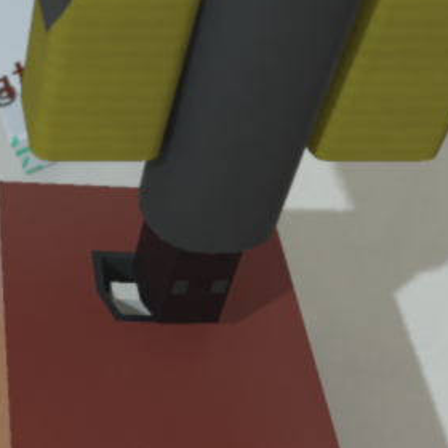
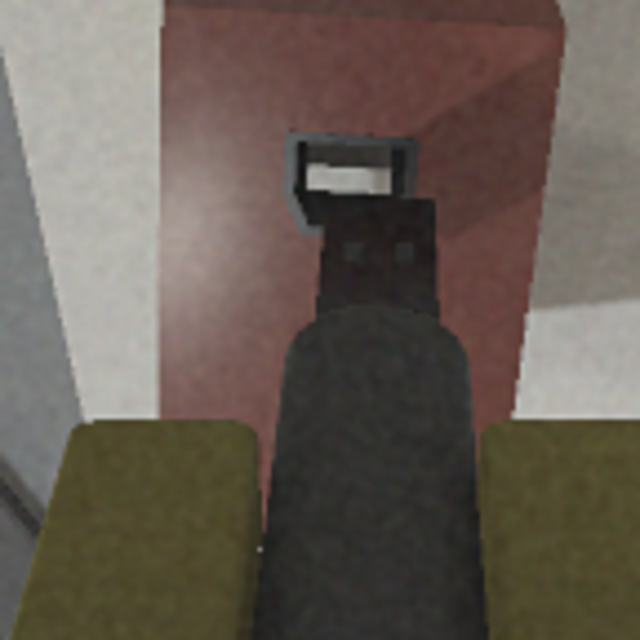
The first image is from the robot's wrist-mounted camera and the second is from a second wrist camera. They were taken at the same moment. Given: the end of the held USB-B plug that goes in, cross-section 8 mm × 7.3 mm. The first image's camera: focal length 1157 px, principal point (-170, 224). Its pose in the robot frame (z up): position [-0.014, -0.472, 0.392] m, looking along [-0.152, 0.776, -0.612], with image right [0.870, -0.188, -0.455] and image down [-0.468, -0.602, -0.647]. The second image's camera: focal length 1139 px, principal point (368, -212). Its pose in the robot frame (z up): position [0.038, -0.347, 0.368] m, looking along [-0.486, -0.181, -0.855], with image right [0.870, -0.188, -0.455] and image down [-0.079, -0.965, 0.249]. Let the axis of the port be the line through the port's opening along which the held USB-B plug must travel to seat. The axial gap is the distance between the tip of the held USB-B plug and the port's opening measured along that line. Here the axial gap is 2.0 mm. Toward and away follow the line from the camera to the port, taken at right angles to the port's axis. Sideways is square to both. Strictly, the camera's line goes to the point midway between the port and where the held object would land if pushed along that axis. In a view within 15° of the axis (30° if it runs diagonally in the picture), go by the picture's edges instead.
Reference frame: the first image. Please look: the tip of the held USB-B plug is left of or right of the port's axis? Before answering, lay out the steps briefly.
Tip at (179, 295), port at (145, 286)
Gap along the axis ≈ 2.0 mm
Pushed straight in, it lands at (175, 308)
Its miss has a component of 34.5 px right
Scale that way ≈ 10.49 px/mm
Offset = 34.5 / 10.49 = 3.3 mm
=> Right

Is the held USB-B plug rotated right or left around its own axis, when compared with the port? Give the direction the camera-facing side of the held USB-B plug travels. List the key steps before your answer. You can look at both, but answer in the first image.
Across its tip, its midline runs from (138, 296) to (221, 294)
Matched to the port, that would run from (137, 294) to (221, 296)
So it's rolled about 4° right
=> Right

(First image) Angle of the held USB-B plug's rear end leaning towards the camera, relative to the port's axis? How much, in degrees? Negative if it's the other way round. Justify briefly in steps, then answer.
If it were straight, the held USB-B plug would be seen about 44° from end-on
It's seen about 41° from end-on
Its rear end leans 44 - 41 = 3° closer to the camera, so its tip points farther from the camera
=> 3

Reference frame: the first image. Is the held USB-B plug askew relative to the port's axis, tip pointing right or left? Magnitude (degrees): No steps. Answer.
Right, 1°

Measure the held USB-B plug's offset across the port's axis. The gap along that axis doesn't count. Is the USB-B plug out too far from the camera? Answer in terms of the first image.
No
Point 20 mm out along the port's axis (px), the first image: (190, 135)
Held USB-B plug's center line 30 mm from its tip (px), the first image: (253, 52)
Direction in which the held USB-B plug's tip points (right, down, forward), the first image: [0.03, 0.68, 0.73]
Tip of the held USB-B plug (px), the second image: (380, 236)
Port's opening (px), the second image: (349, 186)
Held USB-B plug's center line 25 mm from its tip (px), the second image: (371, 564)
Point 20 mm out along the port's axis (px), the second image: (343, 405)
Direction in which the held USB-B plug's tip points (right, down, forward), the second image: [0.03, -0.34, 0.94]
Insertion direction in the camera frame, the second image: [0.00, -0.31, 0.95]
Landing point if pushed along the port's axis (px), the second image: (380, 218)
